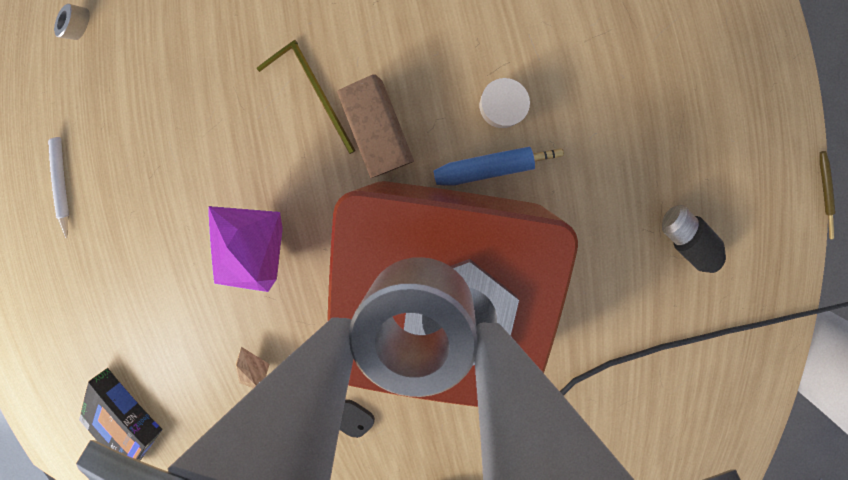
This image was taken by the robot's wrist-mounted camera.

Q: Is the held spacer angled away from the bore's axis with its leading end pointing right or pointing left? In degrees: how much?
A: left, 1°
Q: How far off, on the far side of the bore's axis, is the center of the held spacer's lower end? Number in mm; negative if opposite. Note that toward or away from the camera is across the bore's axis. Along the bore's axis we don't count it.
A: -18.8
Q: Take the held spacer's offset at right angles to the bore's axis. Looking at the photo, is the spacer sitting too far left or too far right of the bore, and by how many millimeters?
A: Too far left, 11.3 mm
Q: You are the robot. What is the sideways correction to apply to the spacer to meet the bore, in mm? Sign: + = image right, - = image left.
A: +11.3 mm
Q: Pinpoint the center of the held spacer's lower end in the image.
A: x=420, y=308
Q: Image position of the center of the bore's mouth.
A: x=459, y=321
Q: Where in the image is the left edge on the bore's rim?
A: x=422, y=317
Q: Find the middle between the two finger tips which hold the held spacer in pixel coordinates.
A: x=414, y=334
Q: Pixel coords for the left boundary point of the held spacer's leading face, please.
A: x=368, y=302
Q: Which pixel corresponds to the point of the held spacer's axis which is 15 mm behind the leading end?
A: x=413, y=337
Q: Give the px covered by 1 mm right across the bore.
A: 2.9
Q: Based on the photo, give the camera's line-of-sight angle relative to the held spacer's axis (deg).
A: 24°
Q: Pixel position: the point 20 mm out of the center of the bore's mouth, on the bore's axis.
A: x=458, y=350
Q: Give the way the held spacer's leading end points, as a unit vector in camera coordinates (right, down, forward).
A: [0.08, -0.22, 0.97]
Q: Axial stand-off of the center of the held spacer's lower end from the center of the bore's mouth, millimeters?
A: 34.4 mm
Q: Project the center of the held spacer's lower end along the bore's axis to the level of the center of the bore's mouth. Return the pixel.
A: x=431, y=265
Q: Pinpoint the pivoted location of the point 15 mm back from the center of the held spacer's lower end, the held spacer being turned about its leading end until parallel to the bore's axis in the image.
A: x=412, y=338
